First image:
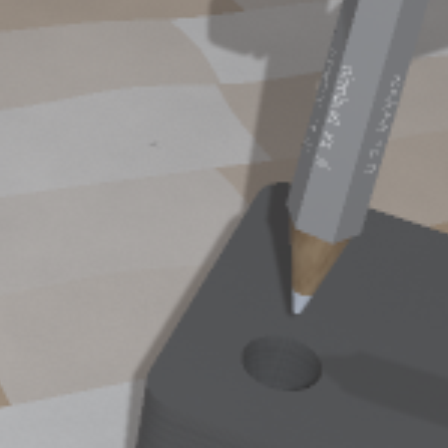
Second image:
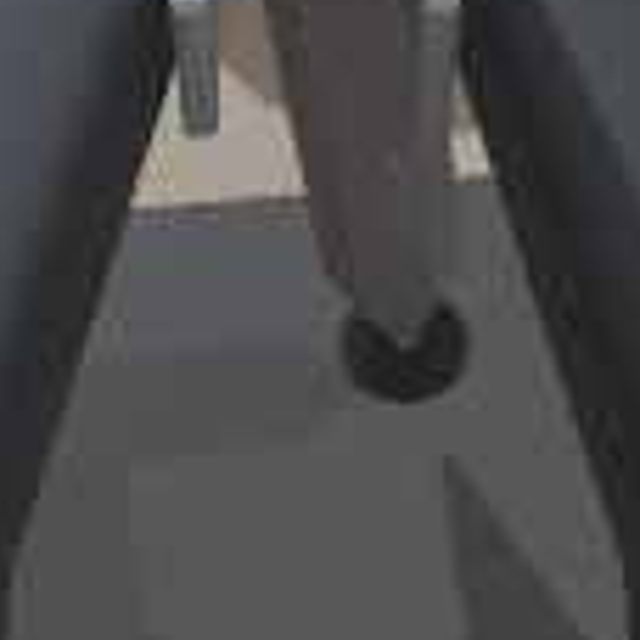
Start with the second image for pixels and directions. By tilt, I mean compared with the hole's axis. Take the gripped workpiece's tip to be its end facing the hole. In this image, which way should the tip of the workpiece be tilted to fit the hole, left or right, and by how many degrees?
Left, 4 degrees
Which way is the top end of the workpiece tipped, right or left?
It's tipped left.
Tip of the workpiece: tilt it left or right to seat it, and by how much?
Left by 4°
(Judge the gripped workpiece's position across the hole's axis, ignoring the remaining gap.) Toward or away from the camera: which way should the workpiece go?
Away from the camera
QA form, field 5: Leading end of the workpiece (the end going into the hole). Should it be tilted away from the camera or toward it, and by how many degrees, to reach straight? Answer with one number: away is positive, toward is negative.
-2°
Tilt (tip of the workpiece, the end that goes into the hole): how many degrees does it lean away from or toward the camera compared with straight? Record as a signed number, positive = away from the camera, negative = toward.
2°
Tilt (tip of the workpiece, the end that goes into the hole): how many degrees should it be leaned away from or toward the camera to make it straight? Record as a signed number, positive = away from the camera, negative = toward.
-2°
